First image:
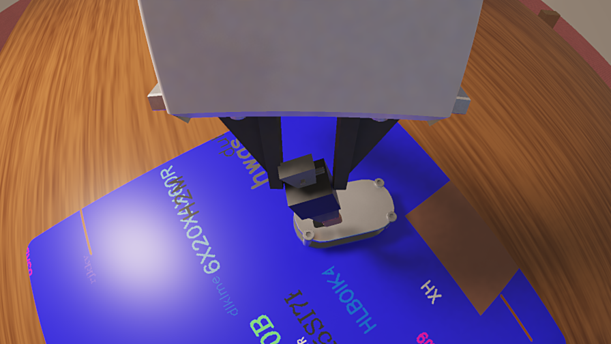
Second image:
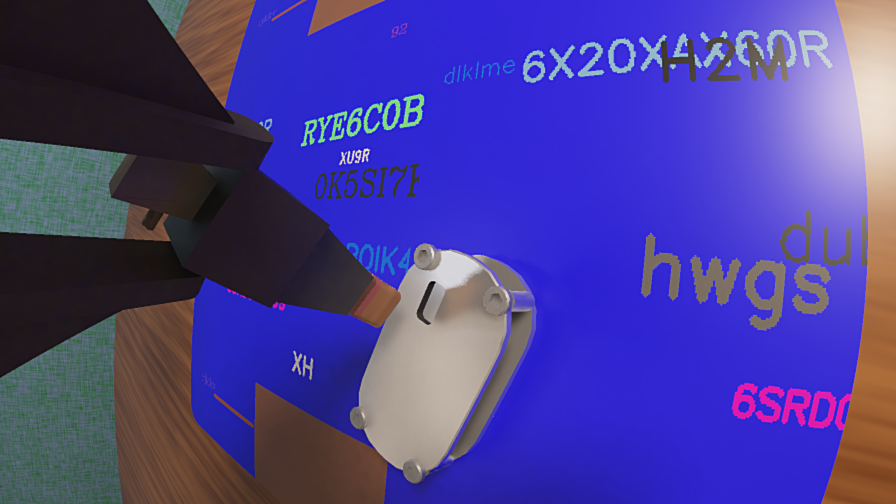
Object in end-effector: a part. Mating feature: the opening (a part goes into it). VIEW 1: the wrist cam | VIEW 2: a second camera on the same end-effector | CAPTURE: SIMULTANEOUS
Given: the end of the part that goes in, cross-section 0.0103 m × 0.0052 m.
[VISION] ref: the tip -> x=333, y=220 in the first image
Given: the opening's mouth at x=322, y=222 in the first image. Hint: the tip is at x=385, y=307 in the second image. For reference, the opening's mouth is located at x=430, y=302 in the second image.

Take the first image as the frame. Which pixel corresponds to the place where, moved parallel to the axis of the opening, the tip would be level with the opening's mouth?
x=330, y=227

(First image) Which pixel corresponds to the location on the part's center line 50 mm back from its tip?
x=309, y=186

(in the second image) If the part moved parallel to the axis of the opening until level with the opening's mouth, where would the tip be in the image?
x=413, y=308

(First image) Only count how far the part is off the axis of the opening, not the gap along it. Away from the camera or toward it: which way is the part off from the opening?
toward

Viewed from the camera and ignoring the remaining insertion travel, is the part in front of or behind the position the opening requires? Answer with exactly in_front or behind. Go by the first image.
in_front

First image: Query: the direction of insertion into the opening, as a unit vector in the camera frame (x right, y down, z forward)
[-0.06, 0.51, 0.86]

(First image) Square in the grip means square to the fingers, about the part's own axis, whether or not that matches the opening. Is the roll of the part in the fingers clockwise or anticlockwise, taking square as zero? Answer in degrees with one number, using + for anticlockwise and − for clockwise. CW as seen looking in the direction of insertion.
12

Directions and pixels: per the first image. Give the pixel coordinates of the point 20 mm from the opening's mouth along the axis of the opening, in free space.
x=326, y=208

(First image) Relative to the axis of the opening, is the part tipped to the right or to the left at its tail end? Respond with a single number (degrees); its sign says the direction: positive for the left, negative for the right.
17

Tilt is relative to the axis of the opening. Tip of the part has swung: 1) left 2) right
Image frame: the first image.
2

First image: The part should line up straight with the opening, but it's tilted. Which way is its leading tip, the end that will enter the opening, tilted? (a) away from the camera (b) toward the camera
a

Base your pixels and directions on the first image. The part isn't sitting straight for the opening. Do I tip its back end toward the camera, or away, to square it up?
Away

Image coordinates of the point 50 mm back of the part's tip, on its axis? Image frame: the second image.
x=222, y=211

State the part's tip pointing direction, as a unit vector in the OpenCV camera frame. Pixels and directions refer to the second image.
[0.42, 0.40, 0.81]

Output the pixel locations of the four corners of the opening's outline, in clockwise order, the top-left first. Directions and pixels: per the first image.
x=312, y=219, x=330, y=215, x=332, y=224, x=314, y=228

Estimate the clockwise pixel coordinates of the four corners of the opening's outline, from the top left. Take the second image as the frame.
x=430, y=278, x=446, y=288, x=430, y=327, x=414, y=316

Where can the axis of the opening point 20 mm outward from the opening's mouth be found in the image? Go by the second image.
x=373, y=301

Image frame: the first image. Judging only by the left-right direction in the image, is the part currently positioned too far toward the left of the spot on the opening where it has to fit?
No

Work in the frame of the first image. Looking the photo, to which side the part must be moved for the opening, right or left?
Left

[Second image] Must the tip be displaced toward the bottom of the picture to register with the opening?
no

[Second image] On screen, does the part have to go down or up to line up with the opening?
Up
